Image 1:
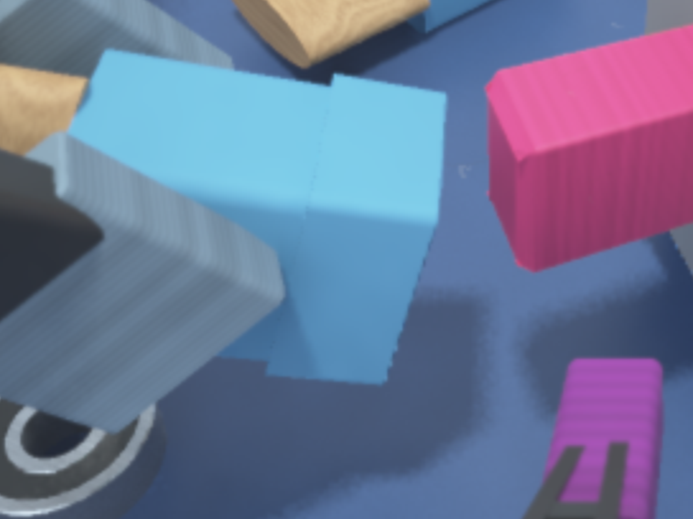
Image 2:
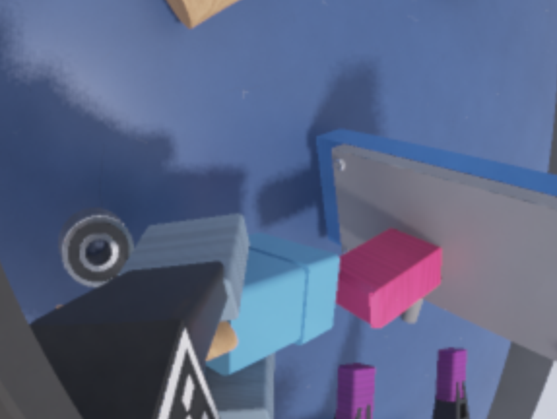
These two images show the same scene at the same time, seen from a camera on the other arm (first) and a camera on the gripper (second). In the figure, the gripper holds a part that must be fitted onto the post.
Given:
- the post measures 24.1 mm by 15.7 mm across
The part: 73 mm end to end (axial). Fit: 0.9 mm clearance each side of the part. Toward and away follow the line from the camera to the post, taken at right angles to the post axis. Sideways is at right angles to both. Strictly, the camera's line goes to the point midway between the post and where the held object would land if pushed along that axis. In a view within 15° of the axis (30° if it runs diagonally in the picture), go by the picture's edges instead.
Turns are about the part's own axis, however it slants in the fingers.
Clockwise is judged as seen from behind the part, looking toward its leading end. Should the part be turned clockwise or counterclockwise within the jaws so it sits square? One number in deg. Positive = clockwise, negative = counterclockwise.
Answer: -3
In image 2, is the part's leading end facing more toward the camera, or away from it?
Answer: away
